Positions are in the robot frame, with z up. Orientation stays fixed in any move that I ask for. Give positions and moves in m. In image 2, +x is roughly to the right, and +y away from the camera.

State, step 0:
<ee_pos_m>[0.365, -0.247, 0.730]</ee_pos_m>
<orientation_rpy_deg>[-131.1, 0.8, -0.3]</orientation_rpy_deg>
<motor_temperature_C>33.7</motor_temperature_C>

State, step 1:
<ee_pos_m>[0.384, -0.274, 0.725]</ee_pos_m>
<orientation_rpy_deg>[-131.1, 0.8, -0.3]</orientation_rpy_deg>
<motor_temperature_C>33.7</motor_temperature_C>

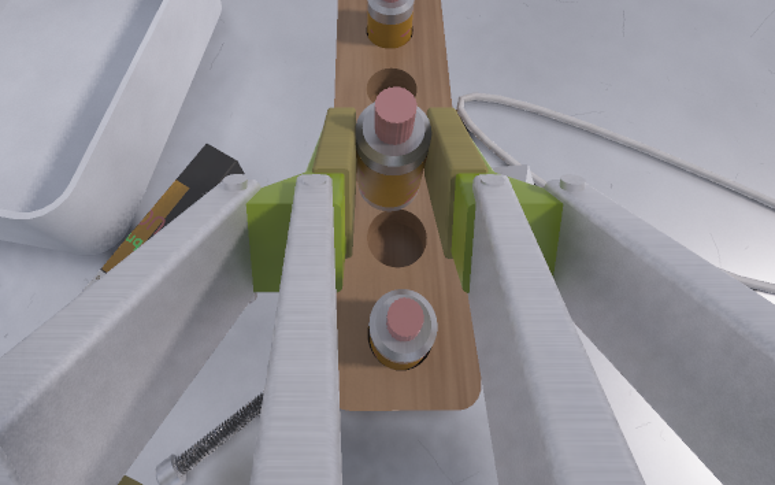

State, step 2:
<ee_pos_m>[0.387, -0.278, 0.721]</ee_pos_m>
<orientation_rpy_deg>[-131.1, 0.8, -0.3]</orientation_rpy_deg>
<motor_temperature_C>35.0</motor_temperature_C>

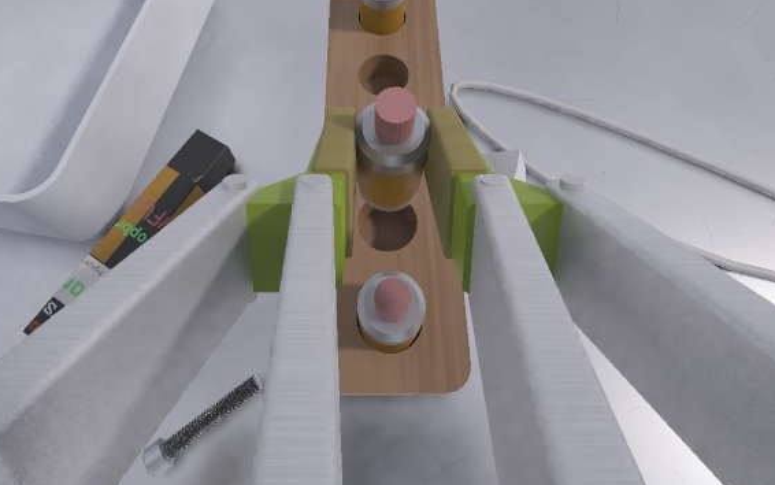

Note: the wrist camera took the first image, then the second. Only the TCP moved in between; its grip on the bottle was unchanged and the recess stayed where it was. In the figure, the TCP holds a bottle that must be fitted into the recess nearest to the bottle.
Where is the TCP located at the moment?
[0.387, -0.278, 0.721]
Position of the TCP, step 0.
[0.365, -0.247, 0.730]
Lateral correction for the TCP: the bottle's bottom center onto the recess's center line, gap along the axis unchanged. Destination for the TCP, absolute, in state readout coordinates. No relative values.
[0.387, -0.283, 0.721]
